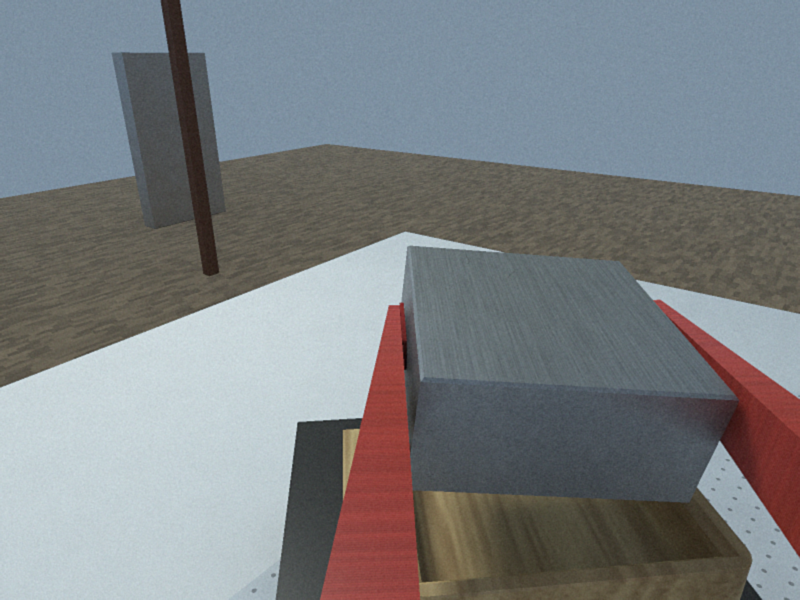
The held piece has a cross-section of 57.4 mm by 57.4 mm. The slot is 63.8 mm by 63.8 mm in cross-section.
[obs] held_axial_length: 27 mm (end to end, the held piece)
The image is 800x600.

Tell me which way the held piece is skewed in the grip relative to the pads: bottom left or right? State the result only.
Left
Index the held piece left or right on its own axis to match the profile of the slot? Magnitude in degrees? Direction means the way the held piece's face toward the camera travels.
3.5 deg right
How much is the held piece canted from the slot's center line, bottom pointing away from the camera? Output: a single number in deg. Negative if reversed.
+4.0
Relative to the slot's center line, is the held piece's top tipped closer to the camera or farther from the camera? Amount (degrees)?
4.0 deg closer
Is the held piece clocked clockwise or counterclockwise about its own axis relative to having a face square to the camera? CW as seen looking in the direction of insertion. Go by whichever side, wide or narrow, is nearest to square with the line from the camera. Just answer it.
Counterclockwise
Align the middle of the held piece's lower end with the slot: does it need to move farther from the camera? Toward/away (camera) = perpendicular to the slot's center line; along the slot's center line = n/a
Yes
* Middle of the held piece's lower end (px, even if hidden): [518, 404]
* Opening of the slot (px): [529, 459]
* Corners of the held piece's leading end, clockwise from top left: [400, 334], [592, 346], [683, 502], [408, 489]
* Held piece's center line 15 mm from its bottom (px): [531, 353]
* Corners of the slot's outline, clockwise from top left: [394, 397], [597, 385], [725, 549], [421, 575]
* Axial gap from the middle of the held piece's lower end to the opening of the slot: 17.2 mm
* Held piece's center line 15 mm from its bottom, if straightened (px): [523, 349]
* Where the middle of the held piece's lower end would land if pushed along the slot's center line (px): [513, 461]
